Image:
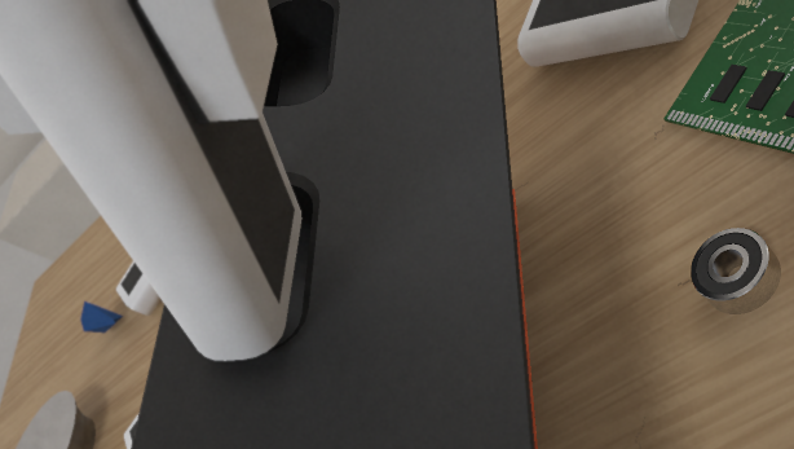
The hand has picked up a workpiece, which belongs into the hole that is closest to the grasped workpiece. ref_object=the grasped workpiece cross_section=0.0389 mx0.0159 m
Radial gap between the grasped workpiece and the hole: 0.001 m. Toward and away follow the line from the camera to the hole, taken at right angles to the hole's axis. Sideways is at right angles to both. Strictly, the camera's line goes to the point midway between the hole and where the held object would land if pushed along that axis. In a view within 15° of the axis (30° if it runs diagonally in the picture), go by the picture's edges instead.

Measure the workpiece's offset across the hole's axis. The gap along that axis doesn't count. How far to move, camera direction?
5.8 mm away from the camera.
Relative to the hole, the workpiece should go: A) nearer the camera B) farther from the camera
B
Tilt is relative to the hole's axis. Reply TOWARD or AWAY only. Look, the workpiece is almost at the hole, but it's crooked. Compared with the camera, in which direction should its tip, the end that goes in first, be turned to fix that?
AWAY
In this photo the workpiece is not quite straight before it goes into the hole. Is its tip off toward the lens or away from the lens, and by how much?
Toward the lens, 3°
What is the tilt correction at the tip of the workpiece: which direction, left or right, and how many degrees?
Right, 2°
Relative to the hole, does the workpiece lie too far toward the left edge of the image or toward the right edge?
It lies too far toward the left edge.
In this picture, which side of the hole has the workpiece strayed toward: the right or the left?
It has strayed toward the left.
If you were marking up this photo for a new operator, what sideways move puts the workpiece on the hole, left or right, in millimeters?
Right, 2.8 mm
